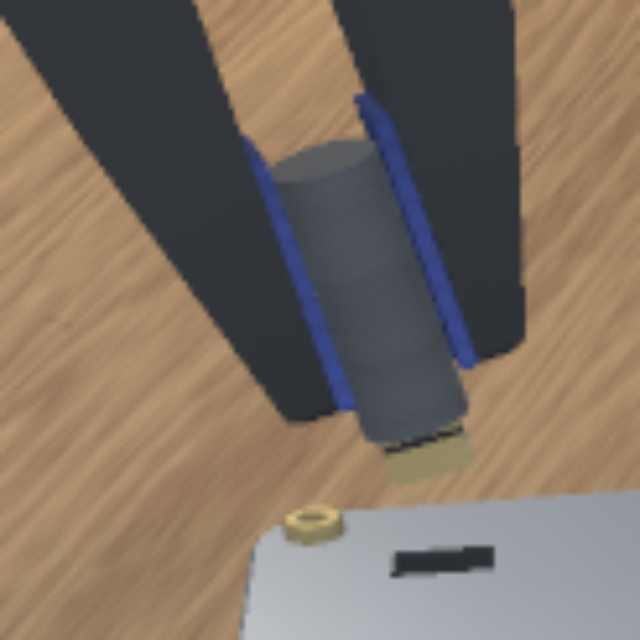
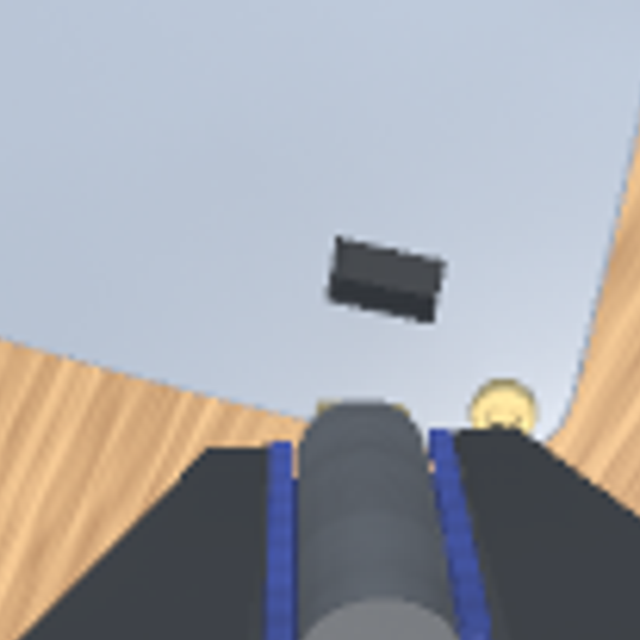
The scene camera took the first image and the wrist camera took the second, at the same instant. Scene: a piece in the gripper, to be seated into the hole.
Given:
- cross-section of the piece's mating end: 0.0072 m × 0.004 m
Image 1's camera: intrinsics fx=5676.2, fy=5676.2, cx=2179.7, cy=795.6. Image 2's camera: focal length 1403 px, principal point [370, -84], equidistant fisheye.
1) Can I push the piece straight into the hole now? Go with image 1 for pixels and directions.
No. Tilt the piece's rear end 12° right, pivoting on its tip. Turn it 5° clockwise, as seen from its rear end. Shift the piece 10.7 mm closer to the camera. Then push it straight in.
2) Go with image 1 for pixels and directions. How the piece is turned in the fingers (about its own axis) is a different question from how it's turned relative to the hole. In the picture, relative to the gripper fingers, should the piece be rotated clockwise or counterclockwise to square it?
It should be rotated counterclockwise.
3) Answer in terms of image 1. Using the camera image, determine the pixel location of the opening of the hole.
[443, 561]
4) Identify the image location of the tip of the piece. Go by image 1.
[434, 469]
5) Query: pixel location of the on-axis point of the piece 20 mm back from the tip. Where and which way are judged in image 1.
[362, 271]
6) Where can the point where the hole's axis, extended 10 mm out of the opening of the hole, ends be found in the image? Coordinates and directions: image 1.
[430, 458]
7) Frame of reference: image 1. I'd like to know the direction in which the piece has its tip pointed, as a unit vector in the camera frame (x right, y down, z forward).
[0.18, 0.87, 0.46]
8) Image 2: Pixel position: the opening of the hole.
[385, 281]
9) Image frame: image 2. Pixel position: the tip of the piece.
[359, 423]
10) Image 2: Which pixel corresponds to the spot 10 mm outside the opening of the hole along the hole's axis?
[365, 328]
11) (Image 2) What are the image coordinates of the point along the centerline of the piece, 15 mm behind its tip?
[367, 524]
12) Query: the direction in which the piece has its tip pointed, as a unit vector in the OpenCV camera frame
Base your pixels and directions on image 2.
[-0.05, -0.14, 0.99]
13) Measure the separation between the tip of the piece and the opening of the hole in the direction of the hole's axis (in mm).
4.7
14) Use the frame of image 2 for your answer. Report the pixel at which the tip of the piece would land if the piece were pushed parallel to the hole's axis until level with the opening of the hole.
[368, 398]
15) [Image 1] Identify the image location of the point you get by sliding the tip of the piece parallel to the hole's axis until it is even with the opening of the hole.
[440, 517]
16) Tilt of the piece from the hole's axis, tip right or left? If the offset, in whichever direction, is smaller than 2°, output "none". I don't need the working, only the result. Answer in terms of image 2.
left
